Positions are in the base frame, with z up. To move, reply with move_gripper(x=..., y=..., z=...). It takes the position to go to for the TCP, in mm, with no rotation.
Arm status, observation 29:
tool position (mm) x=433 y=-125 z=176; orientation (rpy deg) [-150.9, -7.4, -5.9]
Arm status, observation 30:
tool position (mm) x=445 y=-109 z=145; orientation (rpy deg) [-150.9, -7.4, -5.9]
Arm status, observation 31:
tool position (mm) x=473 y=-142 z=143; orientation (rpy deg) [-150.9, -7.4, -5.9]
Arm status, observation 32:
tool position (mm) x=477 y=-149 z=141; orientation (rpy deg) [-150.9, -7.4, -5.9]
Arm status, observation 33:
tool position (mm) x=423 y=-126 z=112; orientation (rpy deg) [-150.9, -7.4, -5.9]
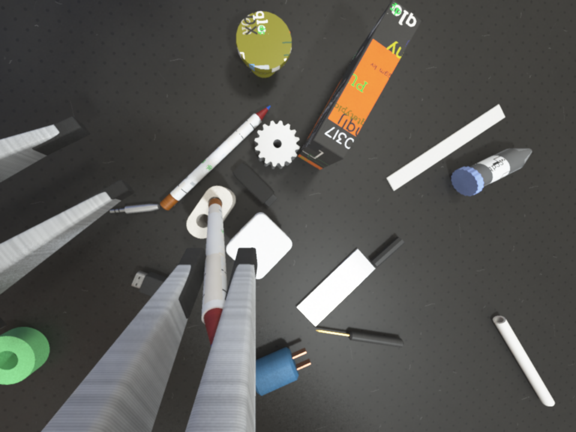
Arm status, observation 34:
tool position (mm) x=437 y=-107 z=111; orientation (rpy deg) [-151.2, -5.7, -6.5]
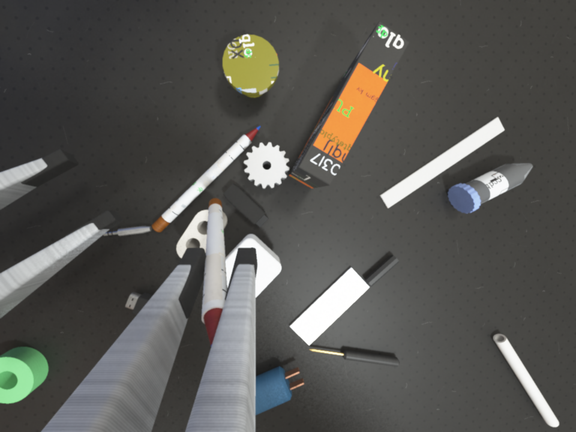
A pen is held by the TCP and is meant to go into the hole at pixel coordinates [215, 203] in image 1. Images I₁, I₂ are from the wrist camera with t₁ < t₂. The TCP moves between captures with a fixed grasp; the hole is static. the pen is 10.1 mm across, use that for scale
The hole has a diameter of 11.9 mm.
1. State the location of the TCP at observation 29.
x=433 y=-125 z=176
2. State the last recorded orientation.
[-151.2, -5.7, -6.5]
